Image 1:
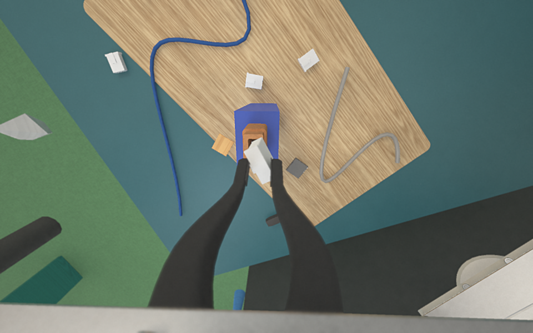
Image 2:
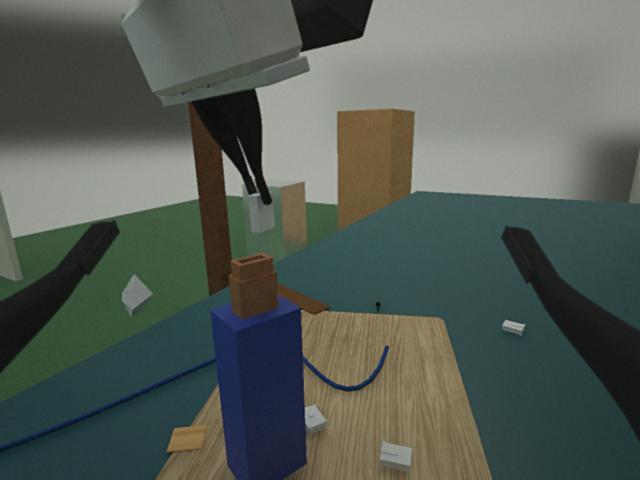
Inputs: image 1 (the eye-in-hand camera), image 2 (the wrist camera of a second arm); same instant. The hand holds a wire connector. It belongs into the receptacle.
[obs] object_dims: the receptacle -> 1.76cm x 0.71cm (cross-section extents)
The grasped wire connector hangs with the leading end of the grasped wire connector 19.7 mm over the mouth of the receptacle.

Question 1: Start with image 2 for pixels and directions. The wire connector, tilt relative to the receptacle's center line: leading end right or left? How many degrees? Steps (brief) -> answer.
Leading end at (263, 230)
10 mm back along its center line: (262, 213)
If it were straight, that would be at (262, 214)
The difference has a component of 0.4 px left
At about 1.66 px/mm, that's 0.4 / 1.66 = 0.2 mm
Its back end leans asin(0.2 / 10) = 1° that way, so its leading end points right
=> 1° right

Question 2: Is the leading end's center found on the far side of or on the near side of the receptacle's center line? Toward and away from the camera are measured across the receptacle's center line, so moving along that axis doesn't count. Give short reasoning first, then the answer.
Image 2: leading end at (263, 230), receptacle at (251, 259)
Image 1: leading end at (263, 152), receptacle at (253, 151)
Let g be the gap along the axis, d the offset away from image 2's camera, and s the offset to the right in image 2
s ≈ 8.5 mm
In image 2 it looks 17.2 mm out along the axis: 0.95 g + 0.32 d - 0.01 s = 17.2
In image 1 it looks 5.9 mm across the axis (right is positive): -0.98 d + 0.17 s = 5.9
Solving: g = 19.7 mm, d = -4.5 mm
=> Near side

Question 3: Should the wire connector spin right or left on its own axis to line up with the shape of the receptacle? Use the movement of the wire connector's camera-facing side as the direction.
Left

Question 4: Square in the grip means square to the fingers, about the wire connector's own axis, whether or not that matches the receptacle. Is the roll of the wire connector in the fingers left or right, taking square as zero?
Right

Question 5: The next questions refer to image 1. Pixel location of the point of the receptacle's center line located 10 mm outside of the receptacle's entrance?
(252, 155)

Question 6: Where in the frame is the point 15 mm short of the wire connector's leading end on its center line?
(261, 160)

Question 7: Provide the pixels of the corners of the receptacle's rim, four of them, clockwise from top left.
(247, 138), (258, 138), (258, 163), (248, 163)

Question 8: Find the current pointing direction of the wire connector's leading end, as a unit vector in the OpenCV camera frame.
[0.08, -0.35, 0.93]

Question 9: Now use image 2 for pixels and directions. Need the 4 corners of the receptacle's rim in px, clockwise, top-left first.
(236, 260), (261, 254), (266, 257), (241, 263)

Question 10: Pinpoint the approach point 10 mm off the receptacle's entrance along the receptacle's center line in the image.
(250, 244)

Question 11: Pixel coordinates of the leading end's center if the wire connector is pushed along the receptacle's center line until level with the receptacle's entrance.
(265, 260)

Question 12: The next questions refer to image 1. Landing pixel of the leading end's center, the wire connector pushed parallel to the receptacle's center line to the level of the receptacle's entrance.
(265, 143)

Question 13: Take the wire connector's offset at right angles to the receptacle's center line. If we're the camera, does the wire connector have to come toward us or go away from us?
away from us

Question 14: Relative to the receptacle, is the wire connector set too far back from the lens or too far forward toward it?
Too far forward toward the lens, 7.1 mm.
